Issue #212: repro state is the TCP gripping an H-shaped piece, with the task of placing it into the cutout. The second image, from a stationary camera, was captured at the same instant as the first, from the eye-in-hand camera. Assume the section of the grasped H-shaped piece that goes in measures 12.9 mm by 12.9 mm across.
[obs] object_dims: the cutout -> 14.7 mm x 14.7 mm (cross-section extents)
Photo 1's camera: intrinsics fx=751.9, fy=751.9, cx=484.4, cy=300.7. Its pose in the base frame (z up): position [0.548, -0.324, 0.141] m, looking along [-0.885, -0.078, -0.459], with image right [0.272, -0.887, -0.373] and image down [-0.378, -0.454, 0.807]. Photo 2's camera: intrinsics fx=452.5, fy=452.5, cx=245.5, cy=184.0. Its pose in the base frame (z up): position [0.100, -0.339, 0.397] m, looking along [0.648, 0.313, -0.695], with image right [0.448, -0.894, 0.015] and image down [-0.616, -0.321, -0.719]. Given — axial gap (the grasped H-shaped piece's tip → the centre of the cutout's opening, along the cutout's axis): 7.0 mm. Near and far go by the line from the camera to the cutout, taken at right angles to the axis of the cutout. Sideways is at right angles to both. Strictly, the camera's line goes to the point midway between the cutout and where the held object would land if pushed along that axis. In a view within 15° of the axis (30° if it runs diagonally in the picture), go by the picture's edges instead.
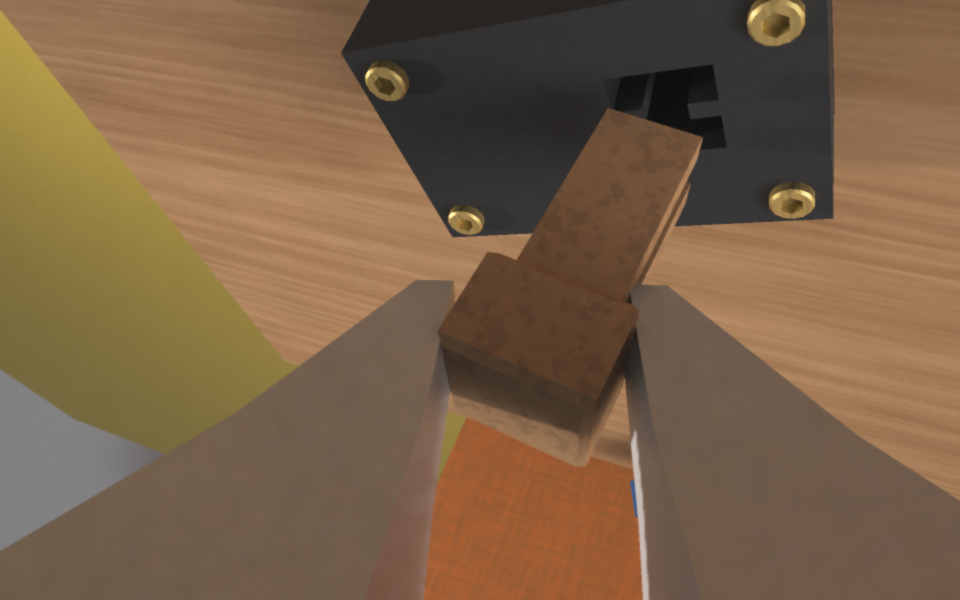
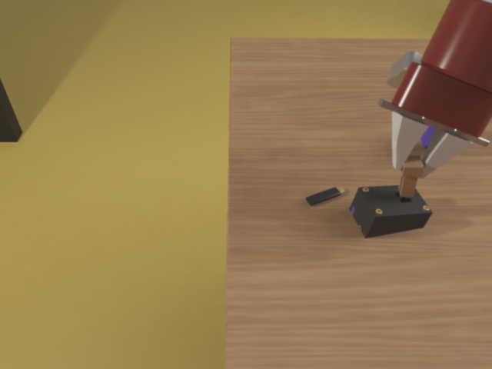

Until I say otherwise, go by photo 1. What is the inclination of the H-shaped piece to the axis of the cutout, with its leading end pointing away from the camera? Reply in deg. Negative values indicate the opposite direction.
-1

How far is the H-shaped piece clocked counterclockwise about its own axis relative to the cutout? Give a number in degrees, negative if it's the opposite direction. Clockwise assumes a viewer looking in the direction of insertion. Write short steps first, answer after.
Across its leading end, its midline runs from (610, 141) to (690, 167)
Matched to the cutout, that would run from (611, 151) to (690, 156)
So it's rolled about 19° clockwise
Final answer: -19

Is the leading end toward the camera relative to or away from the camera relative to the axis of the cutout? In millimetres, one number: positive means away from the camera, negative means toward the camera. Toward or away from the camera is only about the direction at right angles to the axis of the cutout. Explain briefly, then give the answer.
Photo 1: leading end at (649, 154), cutout at (666, 114)
Photo 2: leading end at (405, 193), cutout at (404, 197)
Let g be the gap along the axis, d the offset away from photo 1's camera, and s the offset to the right in photo 1
s ≈ -1.2 mm
In photo 1 it looks 5.5 mm out along the axis: 0.67 g + 0.74 d + 0.01 s = 5.5
In photo 2 it looks 4.7 mm out along the axis: 0.8 g - 0.53 d + 0.27 s = 4.7
Solving: g = 7.0 mm, d = 1.1 mm
Final answer: 1.1

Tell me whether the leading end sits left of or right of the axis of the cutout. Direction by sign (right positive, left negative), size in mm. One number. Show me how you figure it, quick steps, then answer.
Leading end at (649, 154), cutout at (666, 114)
Gap along the axis ≈ 7.0 mm
Pushed straight in, it lands at (656, 119)
Its miss has a component of 8.6 px left
Scale that way ≈ 7.22 px/mm
Offset = 8.6 / 7.22 = 1.2 mm
Final answer: -1.2
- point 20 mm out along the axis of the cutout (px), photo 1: (646, 222)
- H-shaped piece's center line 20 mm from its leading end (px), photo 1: (592, 261)
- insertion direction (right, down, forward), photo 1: [0.25, -0.81, 0.53]
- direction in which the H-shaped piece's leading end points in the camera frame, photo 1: [0.46, -0.76, 0.46]
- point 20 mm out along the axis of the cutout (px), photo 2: (411, 183)
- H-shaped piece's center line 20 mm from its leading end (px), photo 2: (408, 178)
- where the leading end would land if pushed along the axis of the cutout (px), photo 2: (403, 197)

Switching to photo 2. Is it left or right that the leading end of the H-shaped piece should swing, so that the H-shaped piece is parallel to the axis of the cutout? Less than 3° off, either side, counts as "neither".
left

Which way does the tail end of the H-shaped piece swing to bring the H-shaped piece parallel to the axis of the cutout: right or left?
right
